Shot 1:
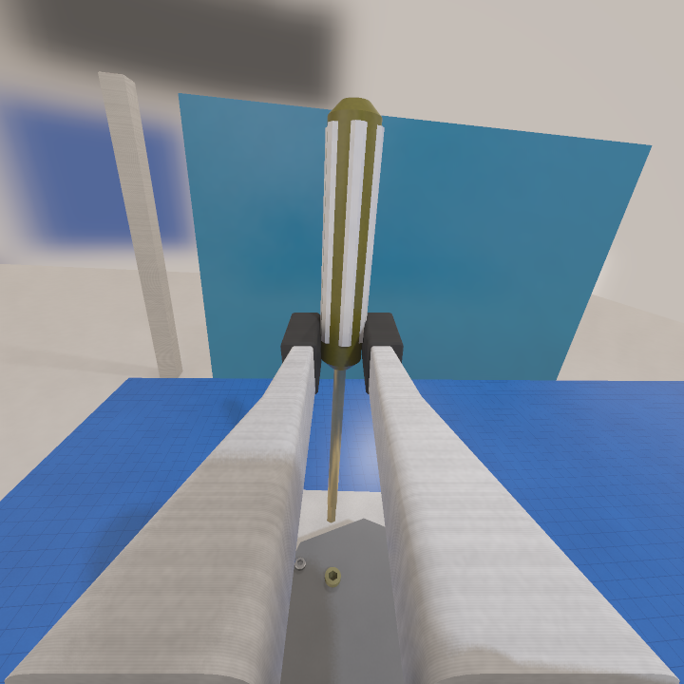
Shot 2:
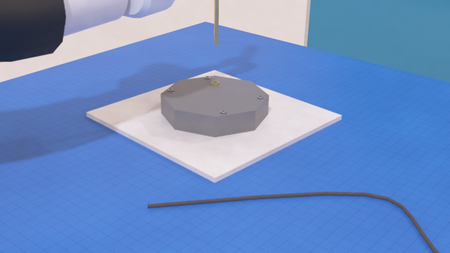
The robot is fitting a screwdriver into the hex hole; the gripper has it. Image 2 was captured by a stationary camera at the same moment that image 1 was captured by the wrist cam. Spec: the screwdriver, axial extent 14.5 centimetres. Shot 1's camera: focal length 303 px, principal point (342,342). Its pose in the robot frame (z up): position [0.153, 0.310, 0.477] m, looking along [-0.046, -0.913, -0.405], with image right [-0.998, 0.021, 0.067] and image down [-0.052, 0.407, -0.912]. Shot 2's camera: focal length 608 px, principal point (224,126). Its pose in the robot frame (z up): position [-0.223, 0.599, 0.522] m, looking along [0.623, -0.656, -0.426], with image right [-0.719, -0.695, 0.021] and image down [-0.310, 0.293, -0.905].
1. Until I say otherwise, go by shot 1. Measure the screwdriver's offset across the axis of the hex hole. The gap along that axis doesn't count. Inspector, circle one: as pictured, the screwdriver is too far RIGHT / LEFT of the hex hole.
Left
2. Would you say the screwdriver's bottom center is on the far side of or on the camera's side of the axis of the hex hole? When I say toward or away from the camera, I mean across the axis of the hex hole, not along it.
far side
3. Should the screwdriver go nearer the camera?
Yes
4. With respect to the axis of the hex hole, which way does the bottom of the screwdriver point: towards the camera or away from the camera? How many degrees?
0 degrees
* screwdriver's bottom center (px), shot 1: (331,519)
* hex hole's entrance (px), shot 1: (332,575)
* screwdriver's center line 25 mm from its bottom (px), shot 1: (333,476)
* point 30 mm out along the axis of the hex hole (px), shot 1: (336,533)
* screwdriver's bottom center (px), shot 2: (216,45)
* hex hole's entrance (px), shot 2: (215,82)
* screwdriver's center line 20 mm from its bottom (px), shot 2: (216,23)
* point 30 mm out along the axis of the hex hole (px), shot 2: (215,51)
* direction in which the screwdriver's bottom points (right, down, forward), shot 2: [-0.01, 0.91, 0.42]
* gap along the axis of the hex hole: 34.2 mm
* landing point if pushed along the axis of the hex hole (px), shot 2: (215,80)
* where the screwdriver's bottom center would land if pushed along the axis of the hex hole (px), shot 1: (327,567)
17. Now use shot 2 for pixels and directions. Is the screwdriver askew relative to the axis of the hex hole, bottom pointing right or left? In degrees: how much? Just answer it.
1 degree right
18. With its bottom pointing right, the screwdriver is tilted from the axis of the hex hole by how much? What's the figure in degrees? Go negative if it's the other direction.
1
